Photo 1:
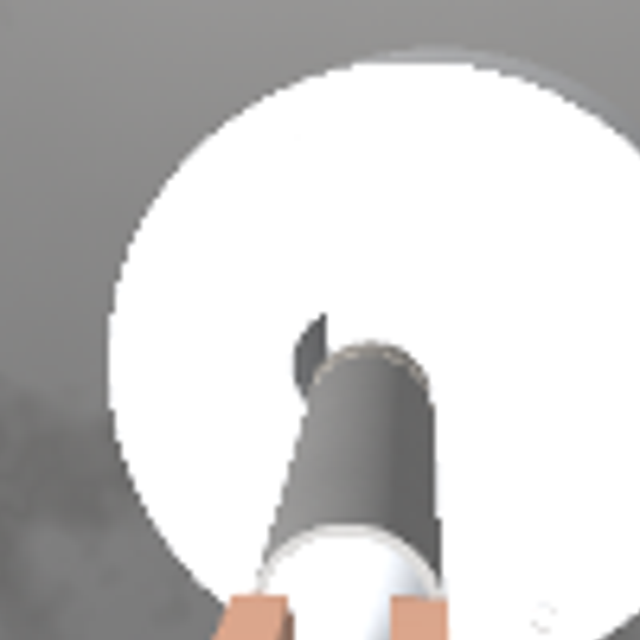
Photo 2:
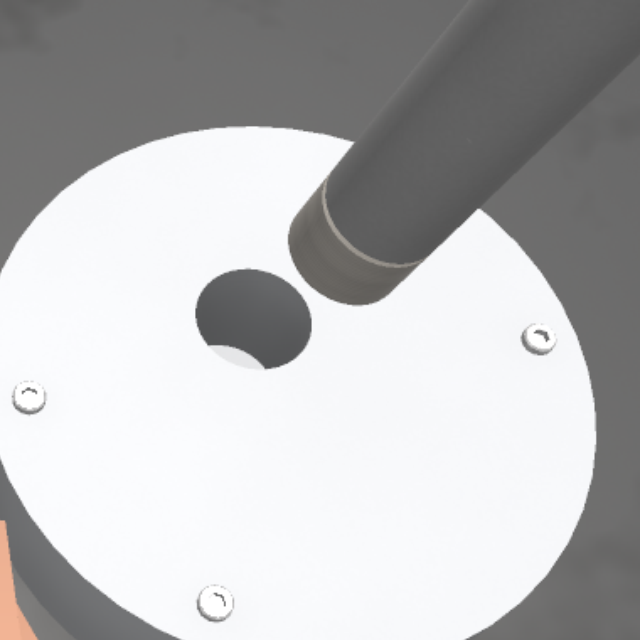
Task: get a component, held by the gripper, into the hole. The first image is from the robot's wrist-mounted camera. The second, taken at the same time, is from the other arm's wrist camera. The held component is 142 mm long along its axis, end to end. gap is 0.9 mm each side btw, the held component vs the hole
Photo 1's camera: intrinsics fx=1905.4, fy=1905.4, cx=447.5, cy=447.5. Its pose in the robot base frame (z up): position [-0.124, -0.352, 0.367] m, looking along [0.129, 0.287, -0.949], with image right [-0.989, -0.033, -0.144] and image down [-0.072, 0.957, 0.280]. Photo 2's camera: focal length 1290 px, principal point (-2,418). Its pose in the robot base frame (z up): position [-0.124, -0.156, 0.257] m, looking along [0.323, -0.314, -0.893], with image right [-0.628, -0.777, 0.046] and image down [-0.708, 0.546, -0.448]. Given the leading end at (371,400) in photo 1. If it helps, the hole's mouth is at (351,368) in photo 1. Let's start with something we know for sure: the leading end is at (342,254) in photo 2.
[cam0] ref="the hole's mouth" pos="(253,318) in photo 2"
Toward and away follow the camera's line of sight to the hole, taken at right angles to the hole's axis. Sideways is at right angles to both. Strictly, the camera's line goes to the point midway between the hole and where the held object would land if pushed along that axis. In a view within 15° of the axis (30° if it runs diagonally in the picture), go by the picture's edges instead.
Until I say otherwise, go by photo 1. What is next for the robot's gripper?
Swing the component's back end 9° left and 4° down in the image, pivoting on its leading end. Shift the component 9 mm left and 2 mm down in the image. Then slide it straight in.
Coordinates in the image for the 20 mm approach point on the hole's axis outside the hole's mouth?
(327,399)
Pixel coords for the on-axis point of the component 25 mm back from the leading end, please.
(367,434)
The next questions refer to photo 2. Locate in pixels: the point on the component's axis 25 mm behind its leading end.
(423,166)
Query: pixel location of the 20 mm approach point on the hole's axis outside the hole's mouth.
(281,254)
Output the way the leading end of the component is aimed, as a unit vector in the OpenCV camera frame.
[-0.21, 0.37, 0.91]
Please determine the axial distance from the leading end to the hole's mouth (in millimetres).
28
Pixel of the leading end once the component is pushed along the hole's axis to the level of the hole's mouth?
(297,343)
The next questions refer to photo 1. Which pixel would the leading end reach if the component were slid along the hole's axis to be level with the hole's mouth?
(402,357)
